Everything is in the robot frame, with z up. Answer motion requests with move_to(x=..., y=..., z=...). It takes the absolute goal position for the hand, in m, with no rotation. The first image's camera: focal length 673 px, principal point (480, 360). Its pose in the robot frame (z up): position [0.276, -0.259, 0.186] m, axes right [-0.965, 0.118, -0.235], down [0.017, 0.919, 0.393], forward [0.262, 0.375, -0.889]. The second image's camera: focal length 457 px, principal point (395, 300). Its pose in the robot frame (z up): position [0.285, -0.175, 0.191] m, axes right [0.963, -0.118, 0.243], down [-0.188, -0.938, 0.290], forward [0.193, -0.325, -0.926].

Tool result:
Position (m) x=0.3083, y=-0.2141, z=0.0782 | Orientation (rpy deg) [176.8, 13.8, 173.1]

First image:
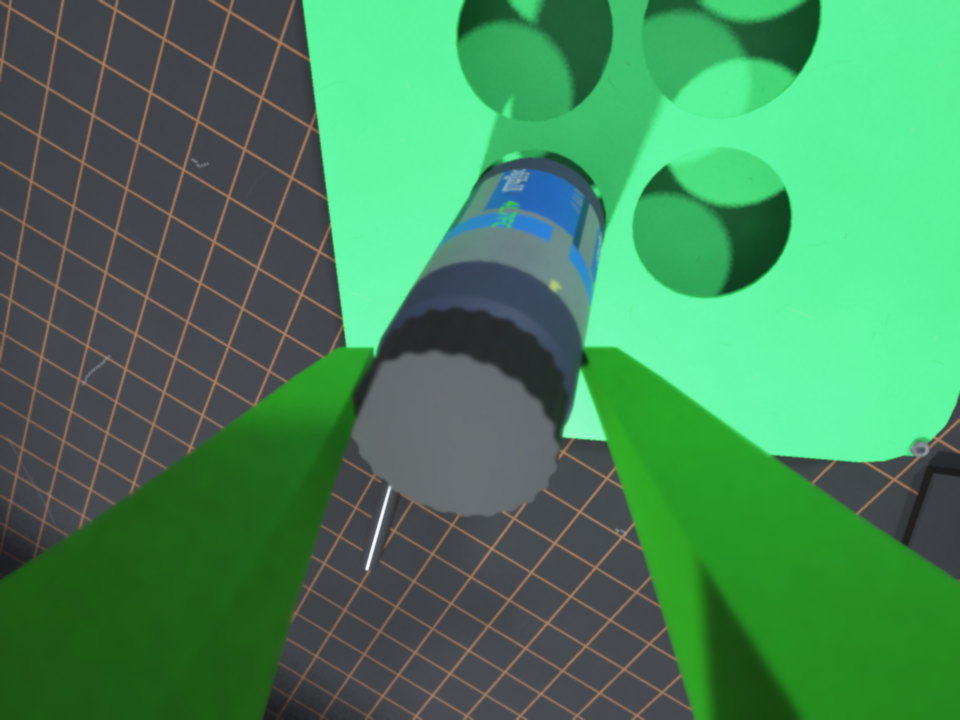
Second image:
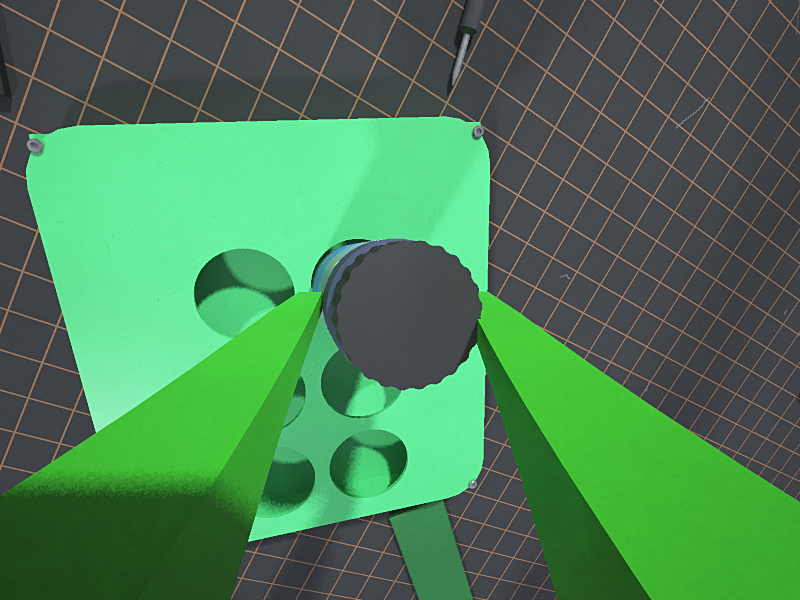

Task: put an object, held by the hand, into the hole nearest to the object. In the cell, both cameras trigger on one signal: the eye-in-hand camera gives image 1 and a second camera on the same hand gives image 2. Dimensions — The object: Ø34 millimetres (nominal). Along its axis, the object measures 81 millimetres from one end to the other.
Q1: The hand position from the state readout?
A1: x=0.3083, y=-0.2141, z=0.0782
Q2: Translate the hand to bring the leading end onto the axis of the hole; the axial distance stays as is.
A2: move_to(x=0.3091, y=-0.2133, z=0.0782)
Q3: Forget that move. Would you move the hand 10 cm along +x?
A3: move_to(x=0.4083, y=-0.2141, z=0.0782)
